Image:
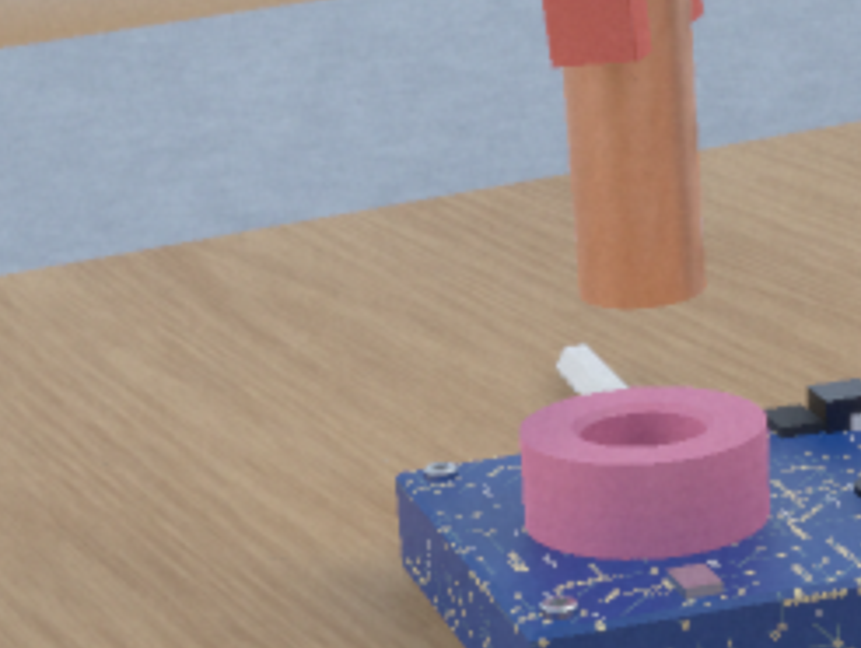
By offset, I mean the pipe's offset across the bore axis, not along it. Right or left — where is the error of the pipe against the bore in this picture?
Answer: Right
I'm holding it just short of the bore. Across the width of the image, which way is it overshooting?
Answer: To the right.
